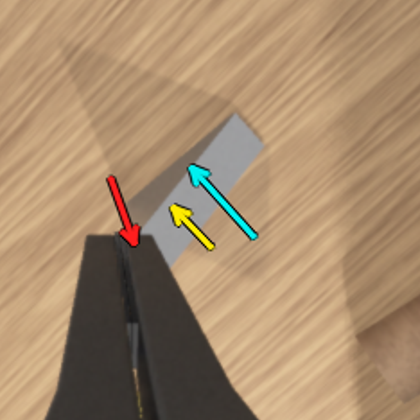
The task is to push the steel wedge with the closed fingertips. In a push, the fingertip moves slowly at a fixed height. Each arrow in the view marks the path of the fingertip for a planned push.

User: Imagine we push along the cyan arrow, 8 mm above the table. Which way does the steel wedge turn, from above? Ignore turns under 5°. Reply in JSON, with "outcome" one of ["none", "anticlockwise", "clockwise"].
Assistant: {"outcome": "anticlockwise"}
